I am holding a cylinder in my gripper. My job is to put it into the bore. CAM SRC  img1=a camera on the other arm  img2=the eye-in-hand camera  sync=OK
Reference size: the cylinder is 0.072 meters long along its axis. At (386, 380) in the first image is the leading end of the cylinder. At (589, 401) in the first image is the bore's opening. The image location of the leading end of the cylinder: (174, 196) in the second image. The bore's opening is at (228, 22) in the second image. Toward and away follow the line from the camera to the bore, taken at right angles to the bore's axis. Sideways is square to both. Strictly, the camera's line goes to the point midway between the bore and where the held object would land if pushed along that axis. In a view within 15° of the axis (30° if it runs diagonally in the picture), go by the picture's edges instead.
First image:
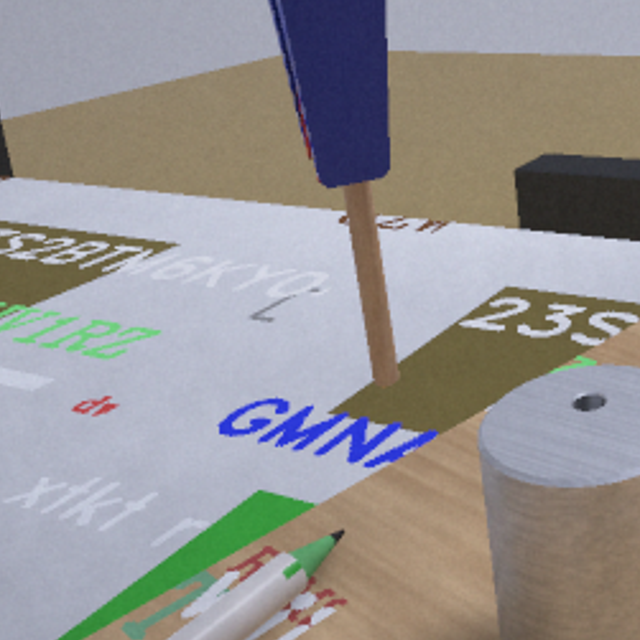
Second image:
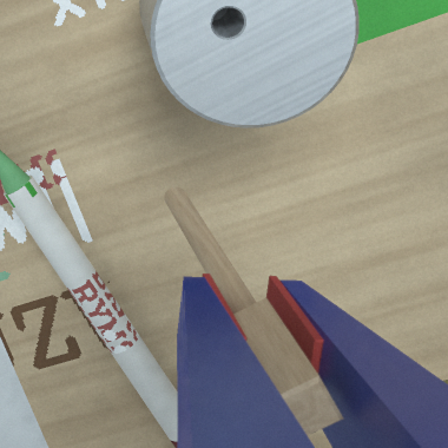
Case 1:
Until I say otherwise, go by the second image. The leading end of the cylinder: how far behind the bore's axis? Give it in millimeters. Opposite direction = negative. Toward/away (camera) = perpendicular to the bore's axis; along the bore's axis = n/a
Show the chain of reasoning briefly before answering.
The second image: tip at (174, 196), bore at (228, 22)
The first image: tip at (386, 380), bore at (589, 401)
Let g be the gap along the axis, d the offset away from the second image's camera, and s the offset to the right in the second image
s ≈ -23.7 mm
In the second image it looks 19.4 mm out along the axis: 0.21 g + 0.93 d + 0.3 s = 19.4
In the first image it looks 7.6 mm out along the axis: 0.87 g - 0.36 d - 0.33 s = 7.6
Solving: g = 10.6 mm, d = 26.1 mm
=> +26.1
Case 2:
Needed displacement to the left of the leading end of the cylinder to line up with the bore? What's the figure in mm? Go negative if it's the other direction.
-23.7
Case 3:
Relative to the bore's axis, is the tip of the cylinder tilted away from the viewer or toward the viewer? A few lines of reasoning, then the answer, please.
Tip at (174, 196)
50 mm back along its center line: (252, 323)
If it were straight, that would be at (203, 311)
The difference has a component of 29.7 px away from the viewer
At about 6.33 px/mm, that's 29.7 / 6.33 = 4.7 mm
Its back end leans asin(4.7 / 50) = 5° that way, so its tip points toward the viewer
=> toward
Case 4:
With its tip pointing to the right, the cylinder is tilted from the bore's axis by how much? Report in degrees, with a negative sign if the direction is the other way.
-6
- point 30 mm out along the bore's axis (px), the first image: (576, 251)
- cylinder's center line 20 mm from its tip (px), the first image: (371, 282)
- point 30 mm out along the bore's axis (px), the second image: (253, 49)
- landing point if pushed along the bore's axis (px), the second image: (170, 179)
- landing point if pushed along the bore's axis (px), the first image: (394, 433)
